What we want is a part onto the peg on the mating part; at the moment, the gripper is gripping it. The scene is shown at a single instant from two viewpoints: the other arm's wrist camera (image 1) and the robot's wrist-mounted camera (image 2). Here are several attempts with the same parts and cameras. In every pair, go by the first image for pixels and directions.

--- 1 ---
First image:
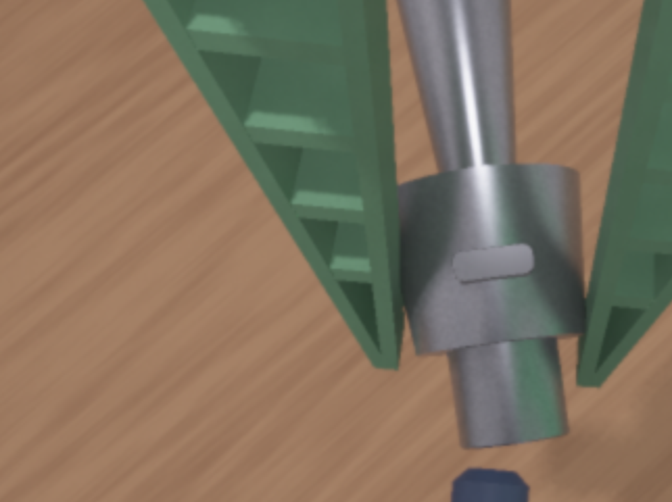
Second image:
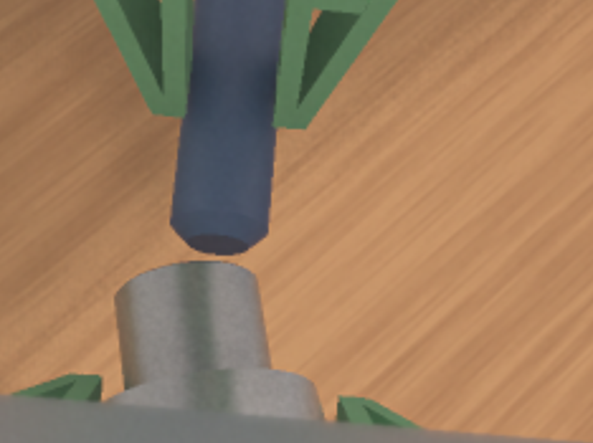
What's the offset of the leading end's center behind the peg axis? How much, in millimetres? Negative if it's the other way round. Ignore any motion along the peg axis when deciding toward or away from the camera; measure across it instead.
3.5
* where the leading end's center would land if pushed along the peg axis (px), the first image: (512, 472)

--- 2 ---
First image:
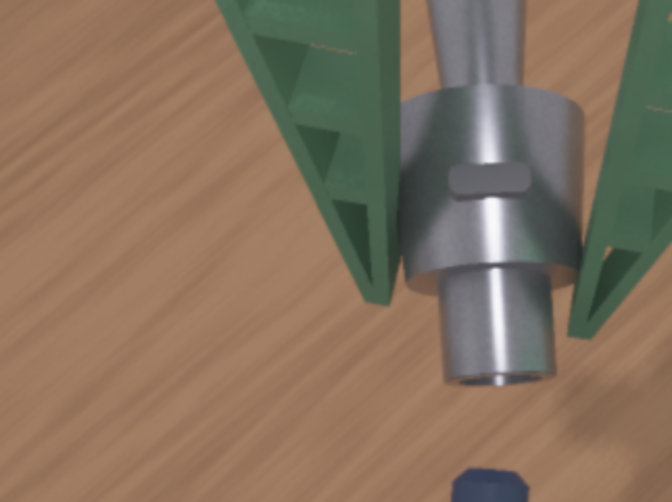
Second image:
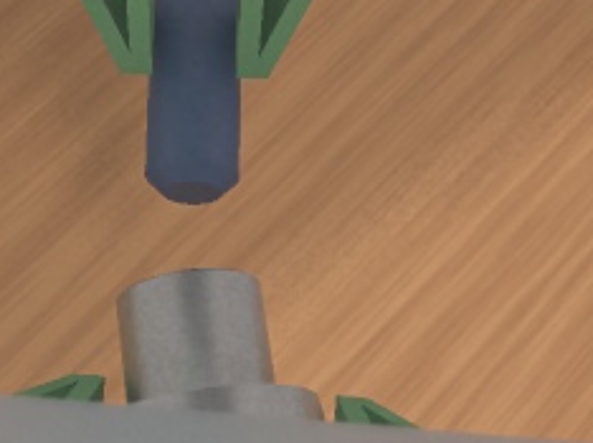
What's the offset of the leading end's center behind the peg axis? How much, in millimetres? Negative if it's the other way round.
-1.6
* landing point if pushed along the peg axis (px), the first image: (492, 469)
